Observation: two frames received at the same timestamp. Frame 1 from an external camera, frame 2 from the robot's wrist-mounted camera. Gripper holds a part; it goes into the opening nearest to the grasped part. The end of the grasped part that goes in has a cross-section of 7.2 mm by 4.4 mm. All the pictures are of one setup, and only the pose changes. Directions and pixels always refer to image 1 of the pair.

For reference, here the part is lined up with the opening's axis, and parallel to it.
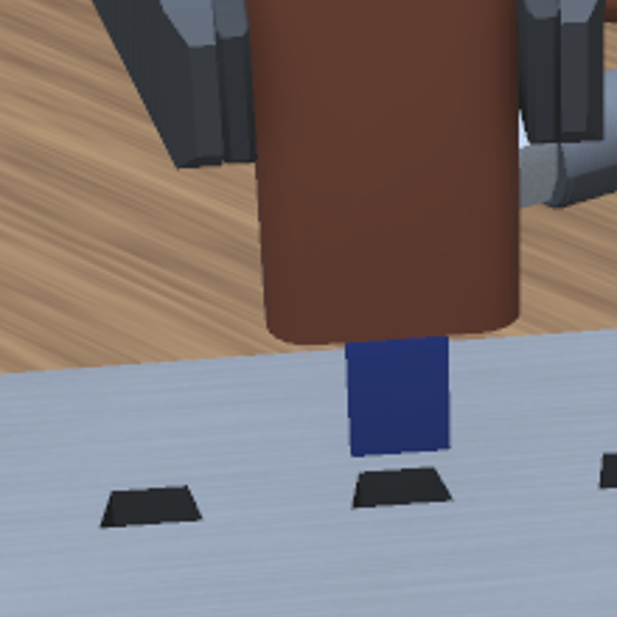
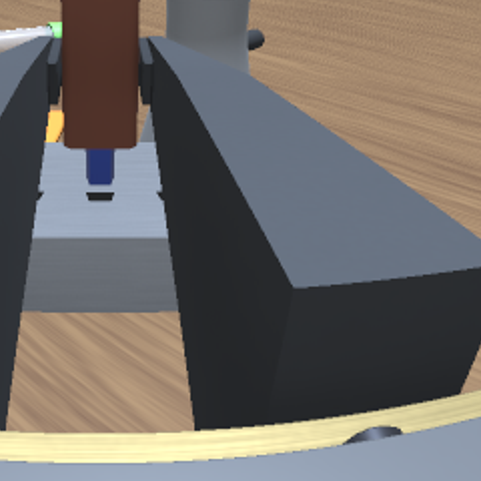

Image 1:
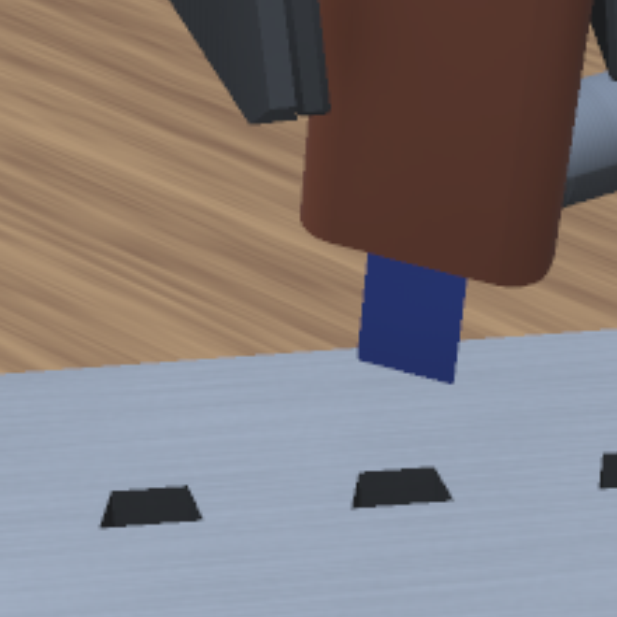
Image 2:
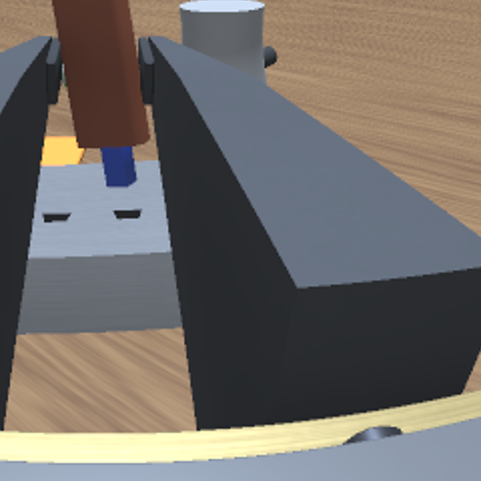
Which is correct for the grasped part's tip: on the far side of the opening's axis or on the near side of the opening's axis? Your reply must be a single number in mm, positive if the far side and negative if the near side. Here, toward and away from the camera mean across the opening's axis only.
2.5

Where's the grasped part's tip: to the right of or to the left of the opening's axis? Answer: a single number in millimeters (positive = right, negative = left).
1.3

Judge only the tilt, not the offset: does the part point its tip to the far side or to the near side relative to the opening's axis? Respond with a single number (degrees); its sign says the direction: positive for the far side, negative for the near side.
6

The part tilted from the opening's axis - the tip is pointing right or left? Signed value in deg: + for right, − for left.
-7
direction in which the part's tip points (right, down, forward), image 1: [-0.13, 0.73, 0.68]

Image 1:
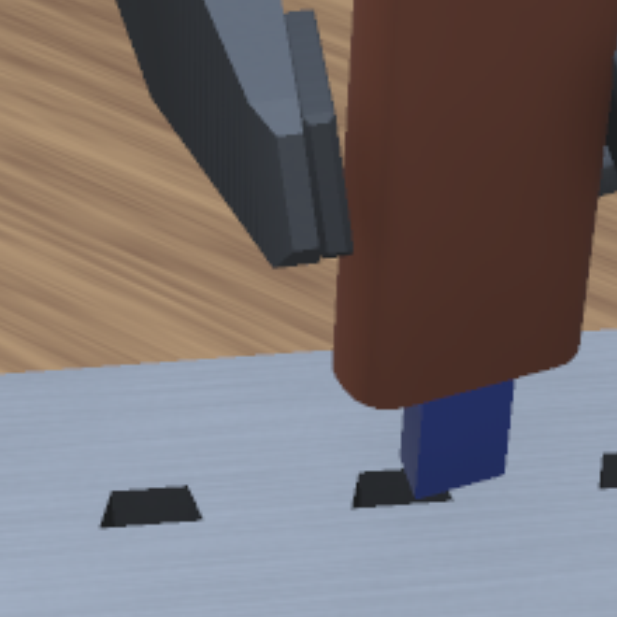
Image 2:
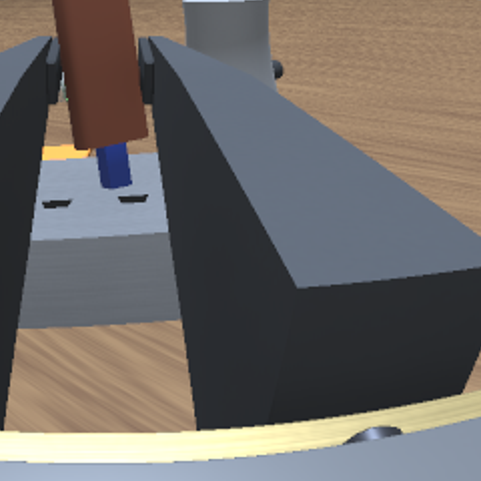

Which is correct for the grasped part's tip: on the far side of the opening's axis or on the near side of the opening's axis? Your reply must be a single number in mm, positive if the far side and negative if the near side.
-2.0

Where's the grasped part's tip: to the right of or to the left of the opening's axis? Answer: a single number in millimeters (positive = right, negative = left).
3.4

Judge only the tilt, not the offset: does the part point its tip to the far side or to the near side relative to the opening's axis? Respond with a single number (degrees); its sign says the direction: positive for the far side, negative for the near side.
7

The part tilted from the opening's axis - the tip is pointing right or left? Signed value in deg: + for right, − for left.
-5
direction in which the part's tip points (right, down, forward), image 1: [-0.10, 0.71, 0.70]

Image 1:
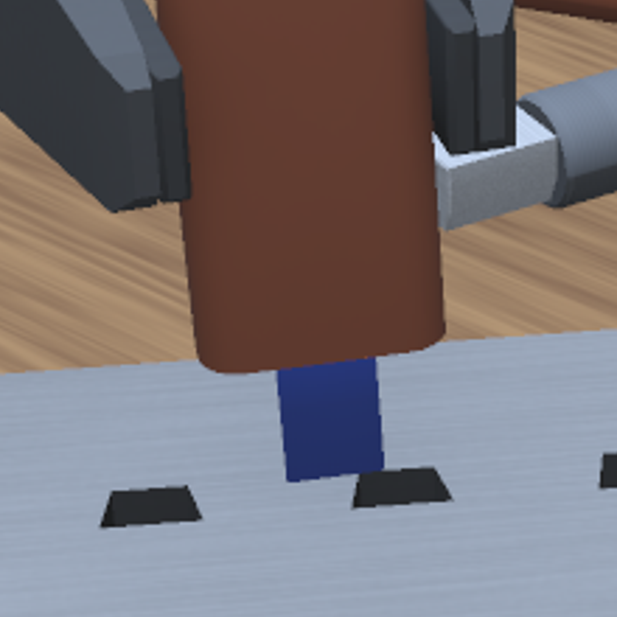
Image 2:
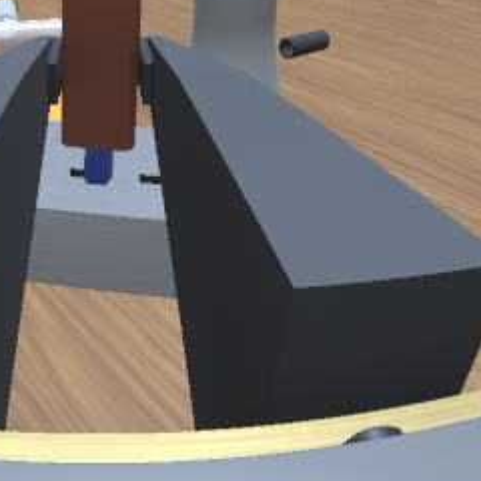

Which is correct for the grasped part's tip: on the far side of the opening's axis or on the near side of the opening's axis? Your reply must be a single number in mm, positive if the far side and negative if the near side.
3.2

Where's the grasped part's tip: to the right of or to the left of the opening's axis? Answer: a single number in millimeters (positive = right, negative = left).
-4.9

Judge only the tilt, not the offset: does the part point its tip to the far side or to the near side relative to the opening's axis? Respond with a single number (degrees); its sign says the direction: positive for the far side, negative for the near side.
-1

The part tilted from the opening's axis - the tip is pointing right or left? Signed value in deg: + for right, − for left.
2
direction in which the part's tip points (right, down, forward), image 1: [0.03, 0.80, 0.60]
